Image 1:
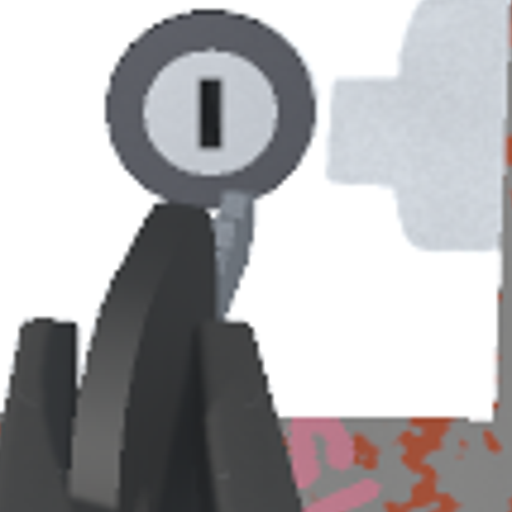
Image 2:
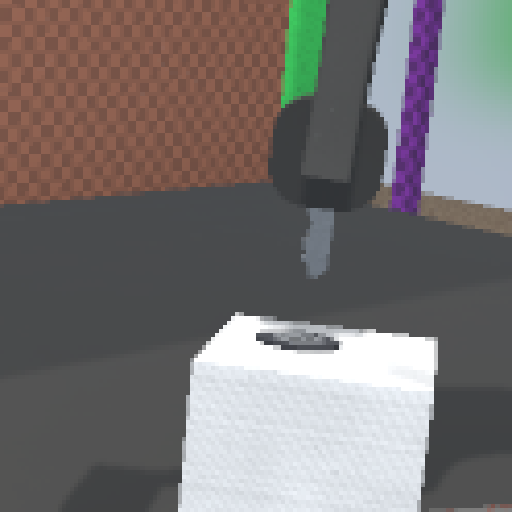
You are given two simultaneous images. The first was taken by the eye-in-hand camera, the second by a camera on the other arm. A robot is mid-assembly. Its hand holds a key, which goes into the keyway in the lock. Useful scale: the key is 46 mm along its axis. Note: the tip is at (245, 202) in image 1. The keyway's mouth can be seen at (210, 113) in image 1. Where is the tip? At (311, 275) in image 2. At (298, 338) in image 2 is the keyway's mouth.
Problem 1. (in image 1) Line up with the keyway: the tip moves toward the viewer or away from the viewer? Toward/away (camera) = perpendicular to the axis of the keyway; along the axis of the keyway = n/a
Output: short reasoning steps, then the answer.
Image 1: tip at (245, 202), keyway at (210, 113)
Image 2: tip at (311, 275), keyway at (298, 338)
Let g be the gap along the axis, d the offset away from image 1's camera, and s the offset to the right in image 1
s ≈ 1.7 mm
In image 1 it looks 8.1 mm out along the axis: 0.41 g + 0.91 d - 0.01 s = 8.1
In image 2 it looks 15.8 mm out along the axis: 0.98 g + 0.02 d + 0.18 s = 15.8
Solving: g = 15.8 mm, d = 1.8 mm
Final answer: Toward
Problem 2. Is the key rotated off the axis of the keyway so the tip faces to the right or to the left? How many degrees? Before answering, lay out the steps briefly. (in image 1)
Tip at (245, 202)
30 mm back along its center line: (159, 408)
If it were straight, that would be at (286, 405)
The difference has a component of 125.7 px to the left
At about 14.24 px/mm, that's 125.7 / 14.24 = 8.8 mm
Its rear end leans asin(8.8 / 30) = 17° that way, so its tip points to the right
Final answer: 17° right
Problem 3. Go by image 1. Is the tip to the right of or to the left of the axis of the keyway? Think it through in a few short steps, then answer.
Tip at (245, 202), keyway at (210, 113)
Gap along the axis ≈ 15.8 mm
Pushed straight in, it lands at (230, 127)
Its miss has a component of 17.3 px to the right
Scale that way ≈ 10.09 px/mm
Offset = 17.3 / 10.09 = 1.7 mm
Final answer: Right
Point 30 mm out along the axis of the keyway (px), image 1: (237, 268)
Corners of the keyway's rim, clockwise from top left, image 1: (198, 76), (223, 77), (222, 148), (197, 148)
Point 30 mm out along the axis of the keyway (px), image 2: (311, 218)
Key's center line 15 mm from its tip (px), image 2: (319, 219)
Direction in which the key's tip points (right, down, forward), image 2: [-0.05, 0.88, 0.46]
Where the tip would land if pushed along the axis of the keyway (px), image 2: (305, 337)
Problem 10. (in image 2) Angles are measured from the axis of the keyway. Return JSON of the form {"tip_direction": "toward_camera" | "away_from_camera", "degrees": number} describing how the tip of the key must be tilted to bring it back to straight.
{"tip_direction": "toward_camera", "degrees": 17}
